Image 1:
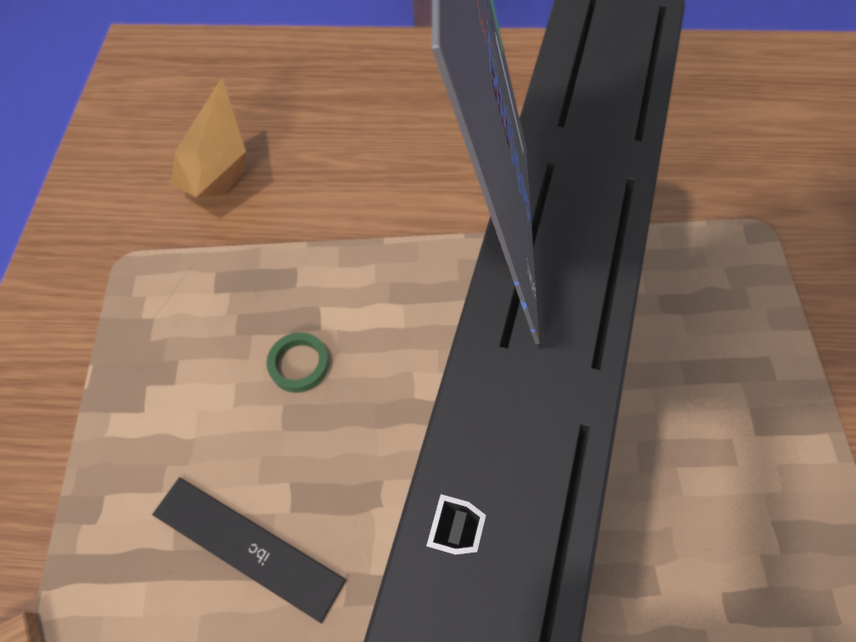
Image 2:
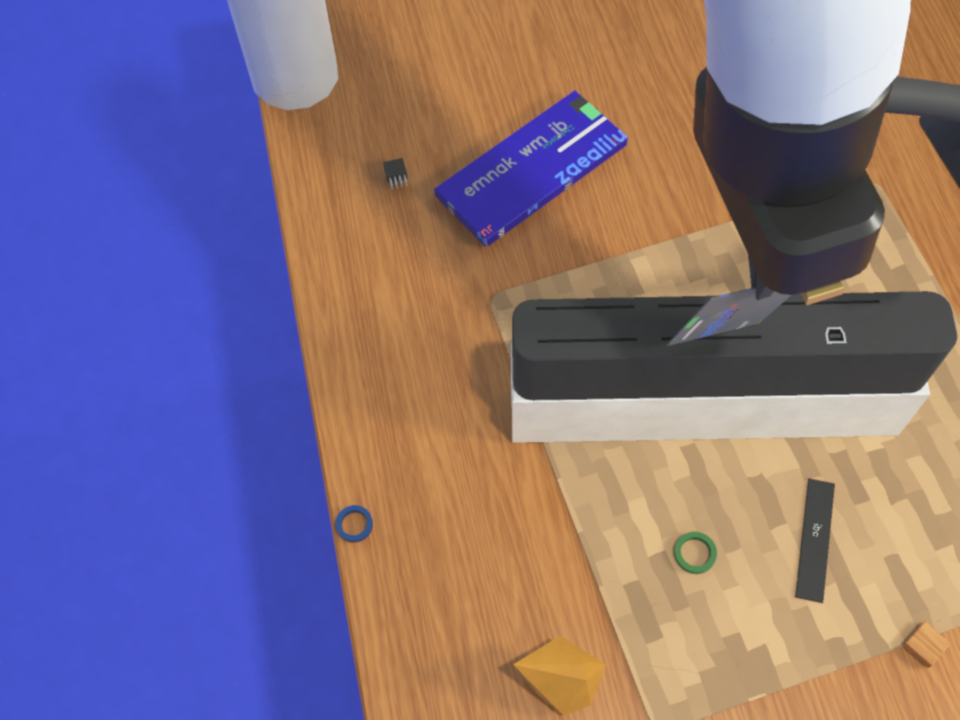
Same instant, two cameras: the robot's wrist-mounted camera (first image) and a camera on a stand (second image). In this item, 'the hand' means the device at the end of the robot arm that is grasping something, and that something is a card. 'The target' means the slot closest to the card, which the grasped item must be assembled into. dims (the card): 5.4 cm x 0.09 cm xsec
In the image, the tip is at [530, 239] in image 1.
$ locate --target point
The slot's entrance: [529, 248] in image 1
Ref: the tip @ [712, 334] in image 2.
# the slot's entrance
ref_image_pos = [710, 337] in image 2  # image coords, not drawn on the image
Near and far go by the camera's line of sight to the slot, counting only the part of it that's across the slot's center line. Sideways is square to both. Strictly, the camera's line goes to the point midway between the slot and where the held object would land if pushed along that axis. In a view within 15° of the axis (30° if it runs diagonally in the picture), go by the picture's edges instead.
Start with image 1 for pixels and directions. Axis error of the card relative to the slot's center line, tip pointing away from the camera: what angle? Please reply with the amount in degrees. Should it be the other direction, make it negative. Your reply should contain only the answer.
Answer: 6
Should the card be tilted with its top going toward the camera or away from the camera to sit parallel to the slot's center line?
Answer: Away
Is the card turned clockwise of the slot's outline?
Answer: No.
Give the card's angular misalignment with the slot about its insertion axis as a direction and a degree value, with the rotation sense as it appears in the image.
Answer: anticlockwise 15 deg
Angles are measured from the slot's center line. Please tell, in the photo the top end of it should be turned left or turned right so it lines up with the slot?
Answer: right
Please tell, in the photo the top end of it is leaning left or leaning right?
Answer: left
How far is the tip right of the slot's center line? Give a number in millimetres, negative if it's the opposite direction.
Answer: 0.0
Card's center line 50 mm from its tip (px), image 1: [490, 90]
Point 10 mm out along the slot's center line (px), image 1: [533, 224]
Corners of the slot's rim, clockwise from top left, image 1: [547, 164], [554, 165], [508, 346], [500, 344]
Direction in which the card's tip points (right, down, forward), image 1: [0.27, 0.41, 0.87]
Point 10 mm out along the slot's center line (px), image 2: [713, 329]
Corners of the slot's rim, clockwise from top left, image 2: [661, 337], [759, 335], [760, 338], [662, 340]
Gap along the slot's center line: 4.4 mm
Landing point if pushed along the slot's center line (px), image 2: [711, 337]
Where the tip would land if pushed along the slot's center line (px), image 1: [528, 249]
